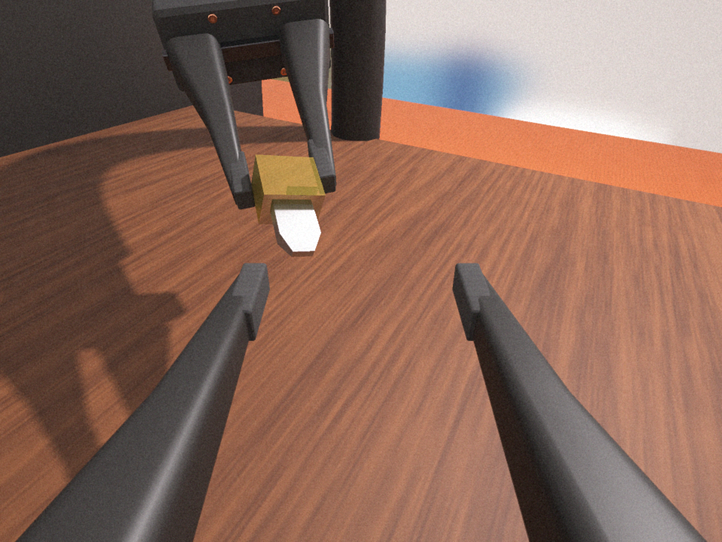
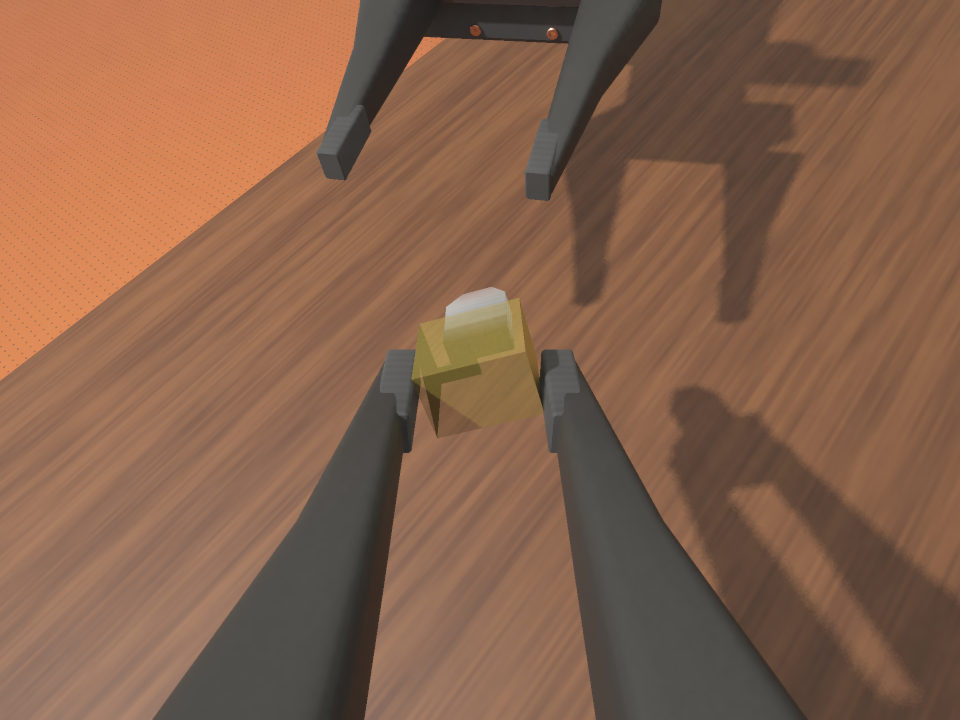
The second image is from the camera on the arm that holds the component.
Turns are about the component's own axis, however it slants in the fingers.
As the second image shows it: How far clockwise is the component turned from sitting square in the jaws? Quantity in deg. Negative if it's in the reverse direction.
-17
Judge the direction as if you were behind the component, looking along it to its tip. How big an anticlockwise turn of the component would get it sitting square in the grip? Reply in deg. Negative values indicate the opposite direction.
-17
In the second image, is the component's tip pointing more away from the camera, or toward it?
Away
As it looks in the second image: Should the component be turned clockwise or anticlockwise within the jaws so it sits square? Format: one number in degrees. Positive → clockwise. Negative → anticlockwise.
+17
